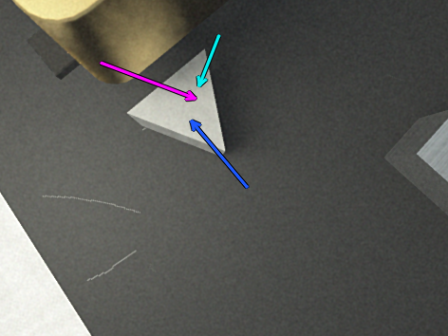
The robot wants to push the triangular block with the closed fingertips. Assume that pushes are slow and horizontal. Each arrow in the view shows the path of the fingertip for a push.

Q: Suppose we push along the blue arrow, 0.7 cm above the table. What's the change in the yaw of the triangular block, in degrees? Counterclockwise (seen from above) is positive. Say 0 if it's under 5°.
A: 0
